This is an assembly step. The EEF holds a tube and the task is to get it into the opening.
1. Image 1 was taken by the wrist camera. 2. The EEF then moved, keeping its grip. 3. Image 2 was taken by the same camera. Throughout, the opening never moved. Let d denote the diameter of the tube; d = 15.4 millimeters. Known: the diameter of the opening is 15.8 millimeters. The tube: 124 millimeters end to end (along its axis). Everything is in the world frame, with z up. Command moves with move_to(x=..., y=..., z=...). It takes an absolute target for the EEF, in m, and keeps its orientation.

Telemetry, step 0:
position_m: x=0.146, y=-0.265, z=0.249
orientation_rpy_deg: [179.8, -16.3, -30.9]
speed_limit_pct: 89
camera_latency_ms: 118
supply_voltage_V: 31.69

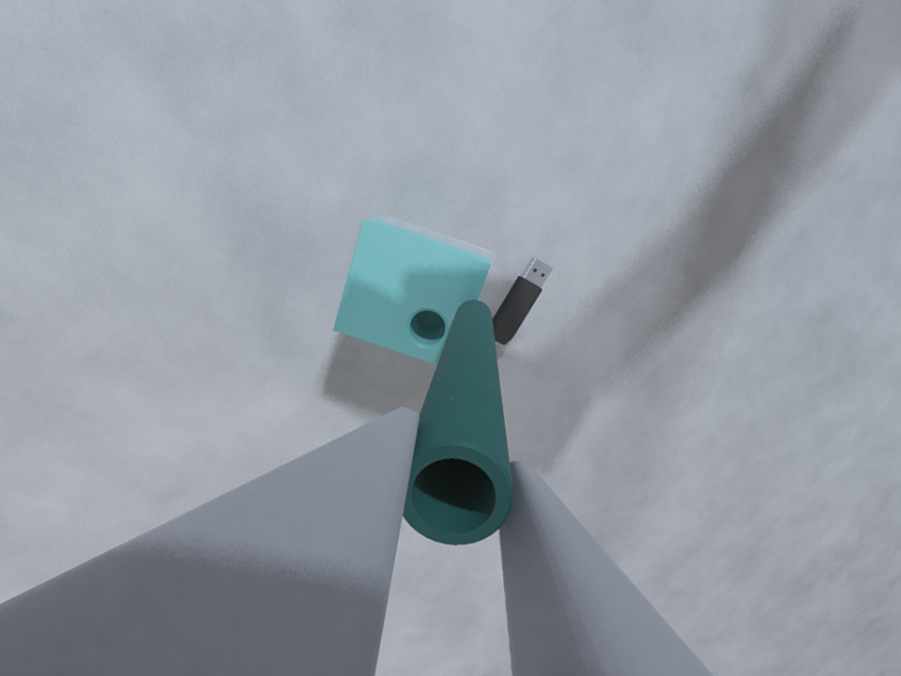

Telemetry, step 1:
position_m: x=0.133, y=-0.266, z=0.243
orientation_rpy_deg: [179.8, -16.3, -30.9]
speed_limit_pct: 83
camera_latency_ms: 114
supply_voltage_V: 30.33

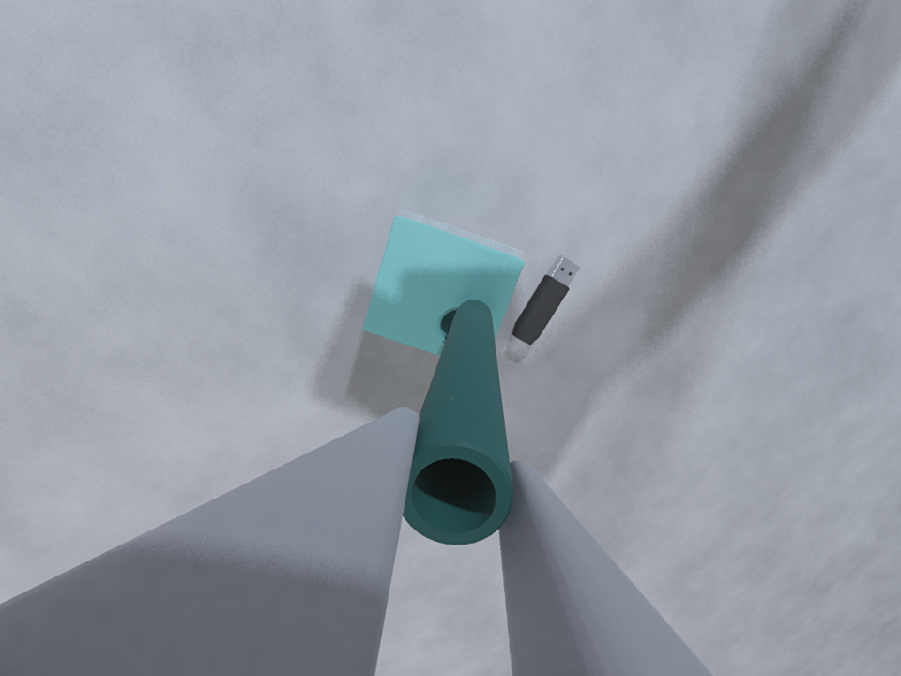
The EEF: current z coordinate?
0.243 m

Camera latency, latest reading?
114 ms

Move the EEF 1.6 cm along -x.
move_to(x=0.117, y=-0.266, z=0.243)

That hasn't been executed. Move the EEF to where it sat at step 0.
move_to(x=0.146, y=-0.265, z=0.249)
